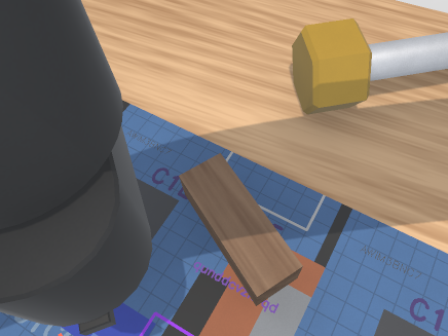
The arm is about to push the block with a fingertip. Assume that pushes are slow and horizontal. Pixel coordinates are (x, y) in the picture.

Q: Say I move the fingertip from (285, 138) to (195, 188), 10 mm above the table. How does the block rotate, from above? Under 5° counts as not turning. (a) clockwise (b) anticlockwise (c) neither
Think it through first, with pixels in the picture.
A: In the picture, it goes mostly left.
The center of mass is at (237, 226).
The push's line passes above the center of mass.
Pushing left, above the center of mass, turns it counterclockwise.
Answer: b
